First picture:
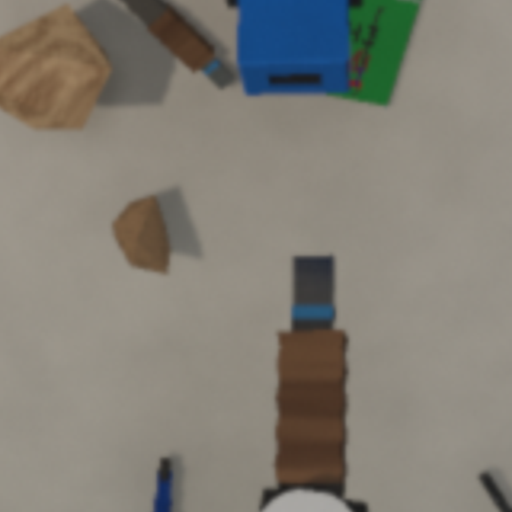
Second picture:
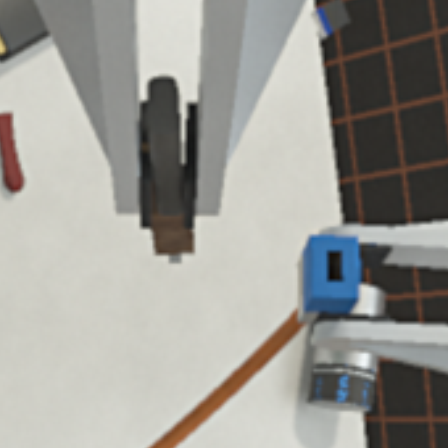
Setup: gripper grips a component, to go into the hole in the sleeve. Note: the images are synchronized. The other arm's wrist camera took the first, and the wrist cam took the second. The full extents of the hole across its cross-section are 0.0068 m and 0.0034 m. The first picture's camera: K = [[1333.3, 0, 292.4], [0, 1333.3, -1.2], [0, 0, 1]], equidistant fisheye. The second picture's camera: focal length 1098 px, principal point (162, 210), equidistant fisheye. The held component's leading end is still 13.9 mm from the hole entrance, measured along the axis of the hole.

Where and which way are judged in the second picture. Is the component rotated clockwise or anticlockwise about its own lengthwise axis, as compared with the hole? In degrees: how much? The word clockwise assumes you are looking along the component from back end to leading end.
4° anticlockwise
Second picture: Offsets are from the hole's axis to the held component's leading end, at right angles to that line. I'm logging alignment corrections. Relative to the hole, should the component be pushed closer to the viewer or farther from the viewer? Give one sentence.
It should be pushed farther from the viewer.
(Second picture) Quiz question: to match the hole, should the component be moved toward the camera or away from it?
Away from it
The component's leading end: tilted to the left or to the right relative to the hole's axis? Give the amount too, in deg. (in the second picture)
2° right
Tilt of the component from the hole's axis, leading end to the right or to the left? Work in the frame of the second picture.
Right
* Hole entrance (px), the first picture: (295, 79)
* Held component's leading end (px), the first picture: (314, 257)
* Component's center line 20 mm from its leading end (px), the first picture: (312, 393)
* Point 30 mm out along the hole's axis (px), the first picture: (295, 311)
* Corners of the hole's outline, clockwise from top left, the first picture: (267, 74), (321, 73), (322, 84), (269, 85)
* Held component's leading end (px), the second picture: (174, 249)
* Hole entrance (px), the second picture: (334, 266)
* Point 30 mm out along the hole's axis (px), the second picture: (359, 222)
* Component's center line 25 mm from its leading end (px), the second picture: (171, 205)
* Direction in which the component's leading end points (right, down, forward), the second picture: [0.03, 0.33, 0.94]
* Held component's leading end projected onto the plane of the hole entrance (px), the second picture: (174, 268)
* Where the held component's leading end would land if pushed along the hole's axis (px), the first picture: (313, 167)
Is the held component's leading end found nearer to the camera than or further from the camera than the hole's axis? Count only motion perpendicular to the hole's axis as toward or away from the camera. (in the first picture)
Further
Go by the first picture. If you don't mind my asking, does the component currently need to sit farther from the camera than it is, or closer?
closer
